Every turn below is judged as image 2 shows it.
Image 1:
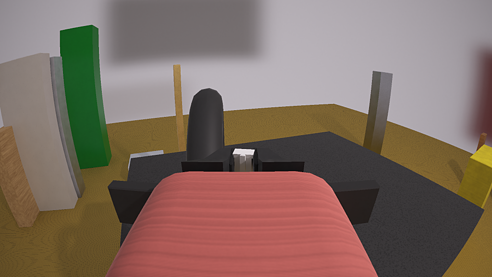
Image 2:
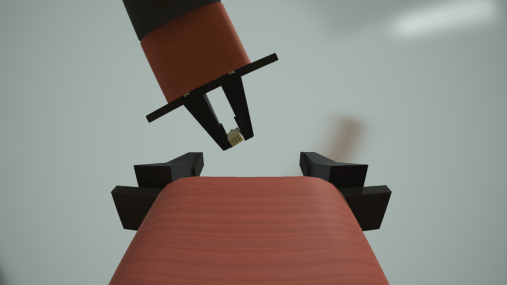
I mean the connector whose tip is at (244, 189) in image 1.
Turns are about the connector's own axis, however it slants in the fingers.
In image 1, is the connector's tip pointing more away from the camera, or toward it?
Away
